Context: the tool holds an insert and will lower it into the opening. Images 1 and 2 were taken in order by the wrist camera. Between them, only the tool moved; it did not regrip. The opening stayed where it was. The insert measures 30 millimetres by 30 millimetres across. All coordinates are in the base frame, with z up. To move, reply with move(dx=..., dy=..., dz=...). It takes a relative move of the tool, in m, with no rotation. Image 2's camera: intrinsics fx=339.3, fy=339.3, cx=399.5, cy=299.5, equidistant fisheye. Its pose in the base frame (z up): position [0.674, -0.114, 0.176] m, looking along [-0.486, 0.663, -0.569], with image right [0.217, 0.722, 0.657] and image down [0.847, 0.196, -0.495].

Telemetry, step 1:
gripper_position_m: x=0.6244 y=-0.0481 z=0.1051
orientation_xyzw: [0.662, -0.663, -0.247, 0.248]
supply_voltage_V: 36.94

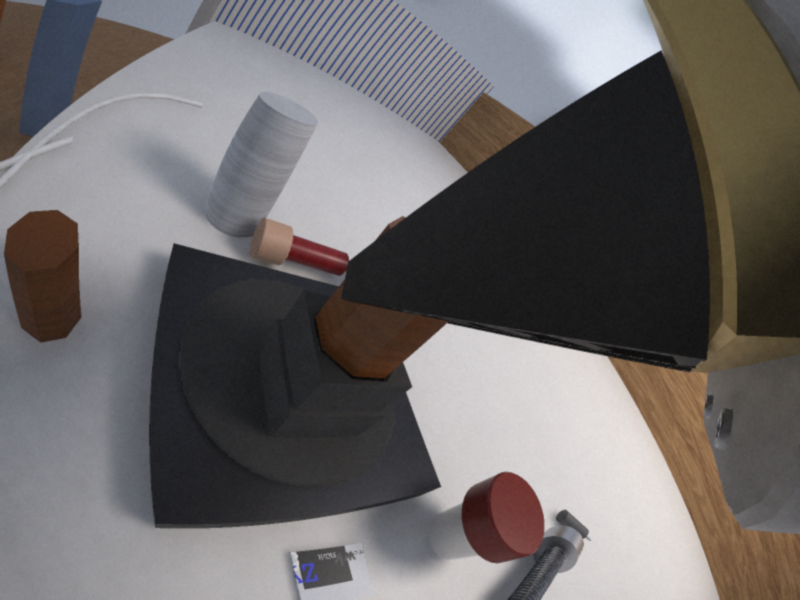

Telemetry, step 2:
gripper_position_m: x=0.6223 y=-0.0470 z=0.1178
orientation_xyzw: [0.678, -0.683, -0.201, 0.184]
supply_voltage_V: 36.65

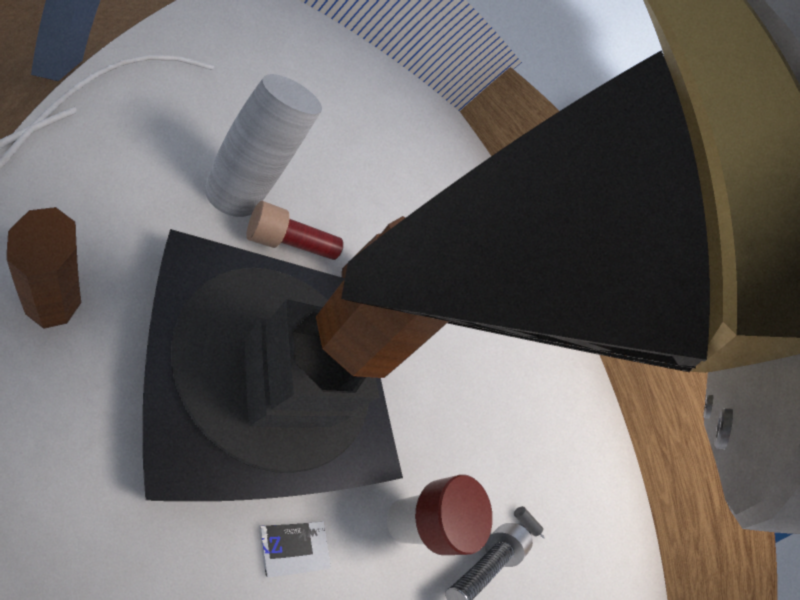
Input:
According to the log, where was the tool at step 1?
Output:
x=0.6244 y=-0.0481 z=0.1051

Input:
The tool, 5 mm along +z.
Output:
move(dx=0.0000, dy=0.0000, dz=0.0050)
